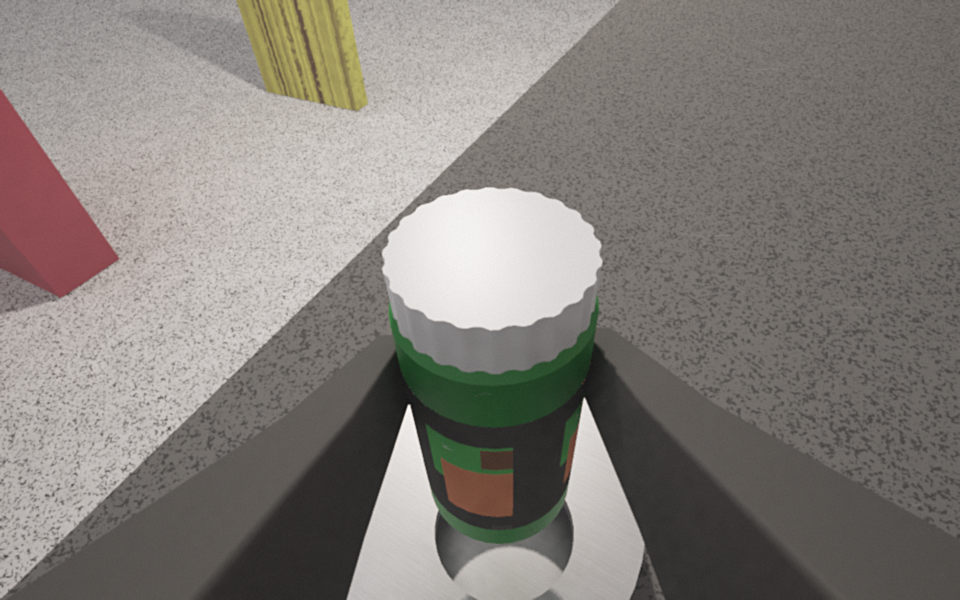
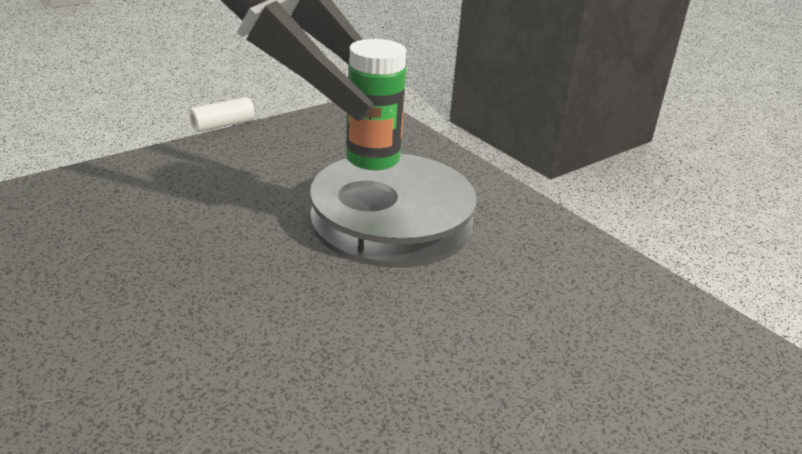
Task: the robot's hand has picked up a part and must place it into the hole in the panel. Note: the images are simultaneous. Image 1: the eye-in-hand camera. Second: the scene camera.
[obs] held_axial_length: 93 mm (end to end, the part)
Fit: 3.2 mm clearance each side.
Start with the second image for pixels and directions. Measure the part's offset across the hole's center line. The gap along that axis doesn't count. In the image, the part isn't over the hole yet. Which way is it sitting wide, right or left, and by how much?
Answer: Right, 3 mm
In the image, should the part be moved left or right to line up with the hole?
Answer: Left
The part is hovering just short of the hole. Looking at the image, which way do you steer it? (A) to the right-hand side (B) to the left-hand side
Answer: B
